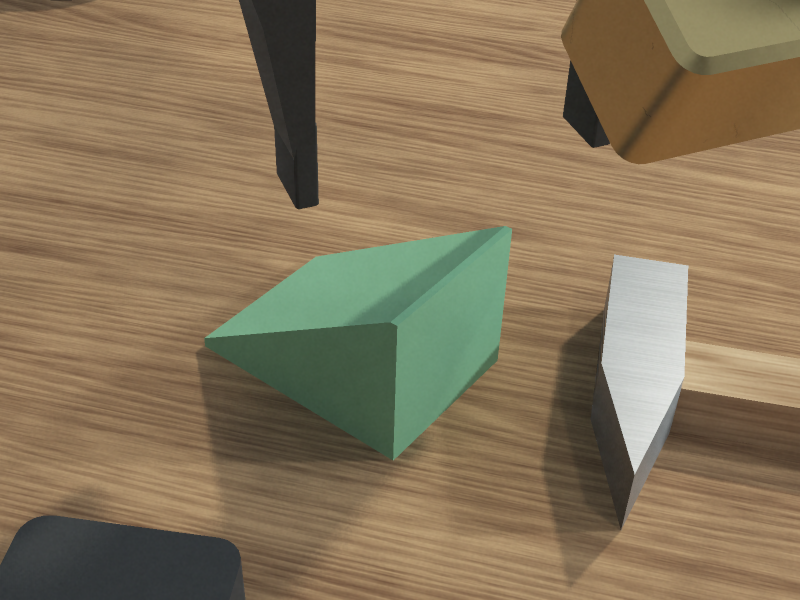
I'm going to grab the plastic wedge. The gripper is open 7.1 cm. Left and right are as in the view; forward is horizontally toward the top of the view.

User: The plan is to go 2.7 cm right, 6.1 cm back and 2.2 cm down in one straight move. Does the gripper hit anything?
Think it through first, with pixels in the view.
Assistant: Path of the gripper's tip: (447, 159) to (577, 403)
Height above the table: 5.9 cm to 3.8 cm
Nothing is in the way.
Answer: No
